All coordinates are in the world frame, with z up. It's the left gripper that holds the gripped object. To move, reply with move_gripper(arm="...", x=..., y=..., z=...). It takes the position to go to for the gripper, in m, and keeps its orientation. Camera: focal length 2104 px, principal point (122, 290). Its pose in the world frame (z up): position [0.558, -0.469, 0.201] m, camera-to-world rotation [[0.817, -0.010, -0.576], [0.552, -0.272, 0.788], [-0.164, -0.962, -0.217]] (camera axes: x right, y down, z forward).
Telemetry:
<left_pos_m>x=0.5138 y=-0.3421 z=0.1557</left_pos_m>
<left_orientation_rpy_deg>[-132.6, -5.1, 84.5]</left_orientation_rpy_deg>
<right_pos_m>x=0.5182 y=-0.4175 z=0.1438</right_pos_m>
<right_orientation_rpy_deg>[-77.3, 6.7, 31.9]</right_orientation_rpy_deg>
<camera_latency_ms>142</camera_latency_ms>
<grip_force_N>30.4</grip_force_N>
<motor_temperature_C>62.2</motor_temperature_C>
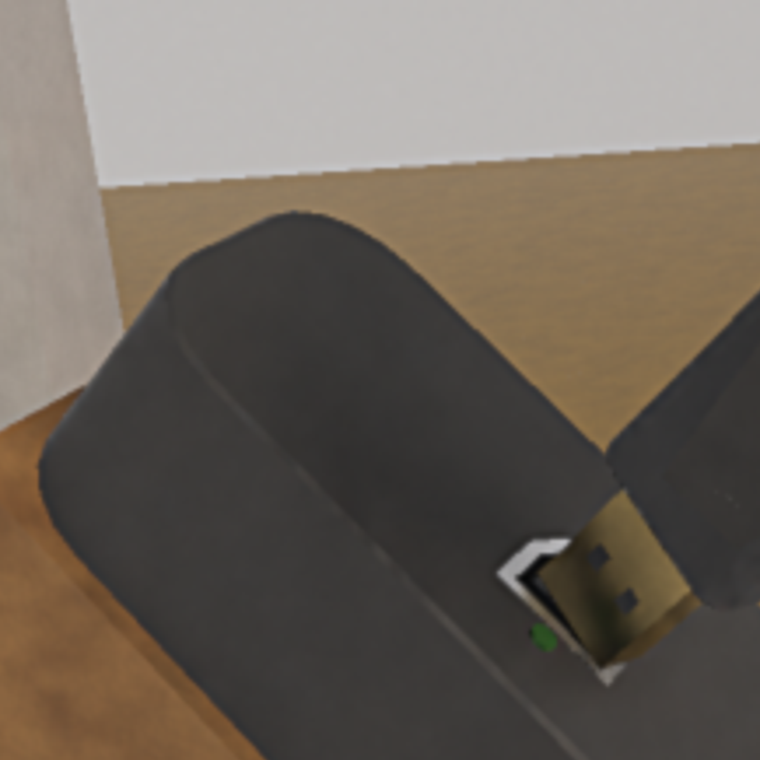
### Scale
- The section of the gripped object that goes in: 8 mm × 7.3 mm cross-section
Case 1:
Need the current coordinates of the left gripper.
x=0.5138 y=-0.3421 z=0.1557
